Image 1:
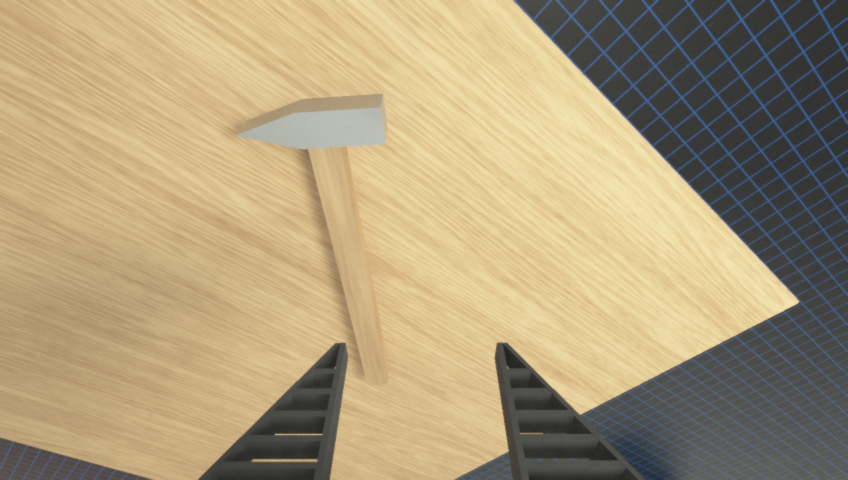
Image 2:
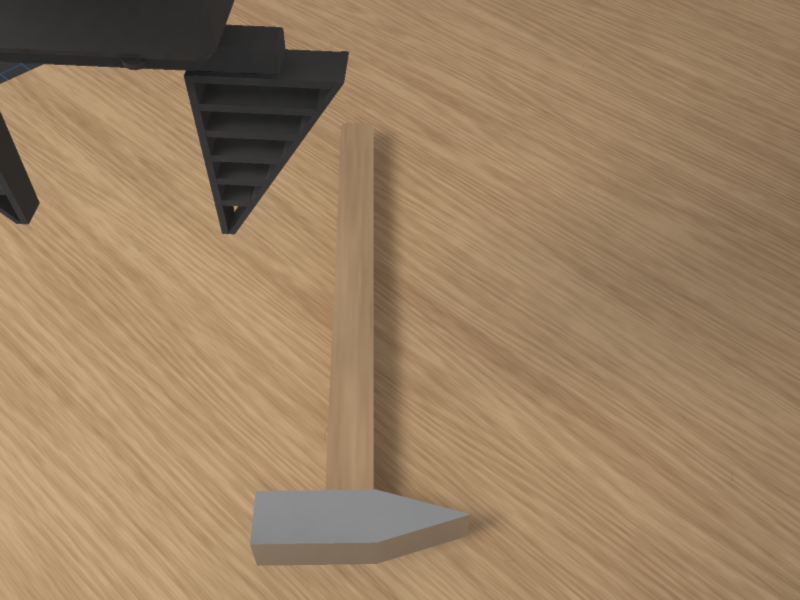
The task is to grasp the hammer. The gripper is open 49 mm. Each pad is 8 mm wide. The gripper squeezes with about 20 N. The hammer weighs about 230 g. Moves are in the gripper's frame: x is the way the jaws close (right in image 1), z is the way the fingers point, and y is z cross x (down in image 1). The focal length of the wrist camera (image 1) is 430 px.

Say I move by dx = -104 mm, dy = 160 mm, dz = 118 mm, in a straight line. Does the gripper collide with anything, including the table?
No.

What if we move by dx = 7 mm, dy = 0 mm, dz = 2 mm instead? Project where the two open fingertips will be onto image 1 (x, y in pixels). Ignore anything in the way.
(368, 345) and (515, 345)

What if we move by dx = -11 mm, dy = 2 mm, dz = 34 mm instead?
(332, 282) and (456, 282)
